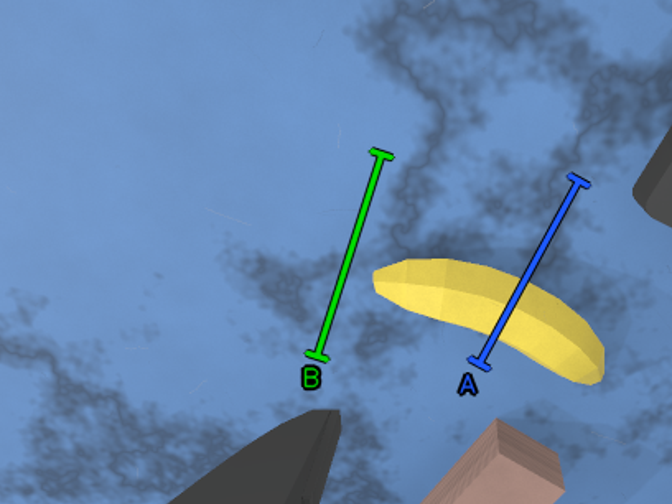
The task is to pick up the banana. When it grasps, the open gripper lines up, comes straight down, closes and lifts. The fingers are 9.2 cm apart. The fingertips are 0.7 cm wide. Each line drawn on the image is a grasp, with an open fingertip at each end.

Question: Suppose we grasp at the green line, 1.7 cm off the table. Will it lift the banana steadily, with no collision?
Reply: No.
